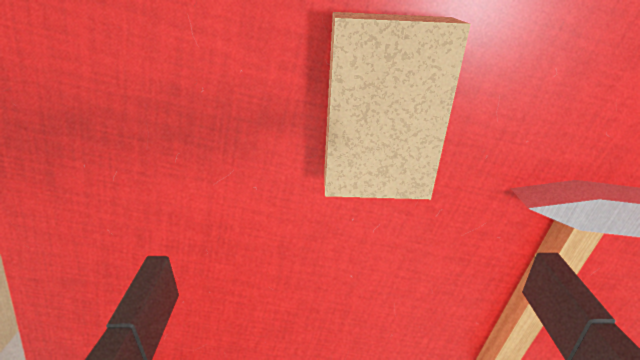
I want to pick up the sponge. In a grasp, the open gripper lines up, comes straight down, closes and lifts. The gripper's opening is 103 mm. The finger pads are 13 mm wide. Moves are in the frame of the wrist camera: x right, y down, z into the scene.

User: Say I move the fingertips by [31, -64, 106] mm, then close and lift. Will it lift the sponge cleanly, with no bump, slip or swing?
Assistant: Yes.

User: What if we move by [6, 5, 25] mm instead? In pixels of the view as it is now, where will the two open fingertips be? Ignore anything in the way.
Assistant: [218, 272] and [504, 270]
